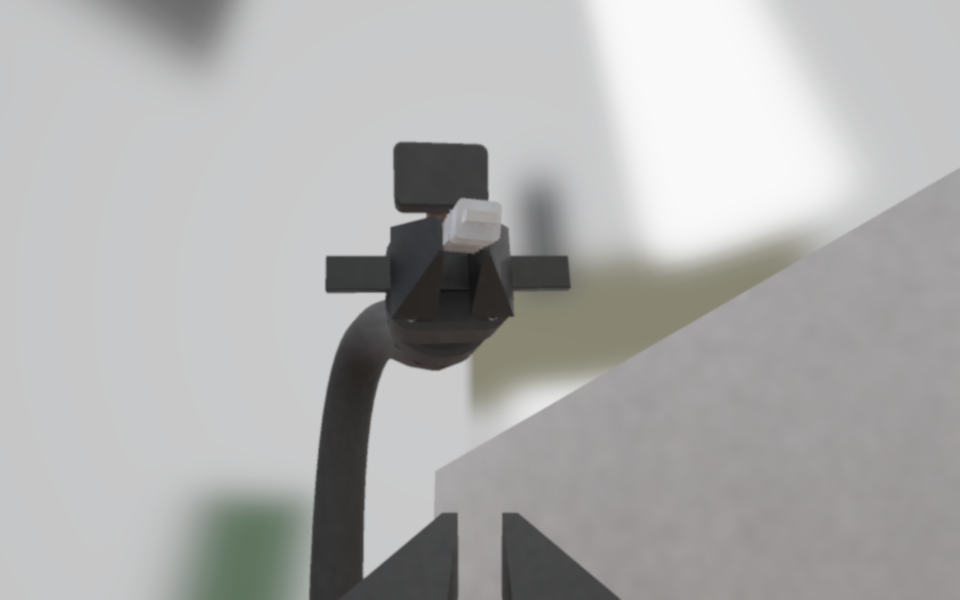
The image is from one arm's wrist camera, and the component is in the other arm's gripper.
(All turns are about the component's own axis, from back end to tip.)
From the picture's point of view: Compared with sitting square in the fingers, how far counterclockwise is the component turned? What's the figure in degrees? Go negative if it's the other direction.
-5

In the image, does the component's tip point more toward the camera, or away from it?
Toward
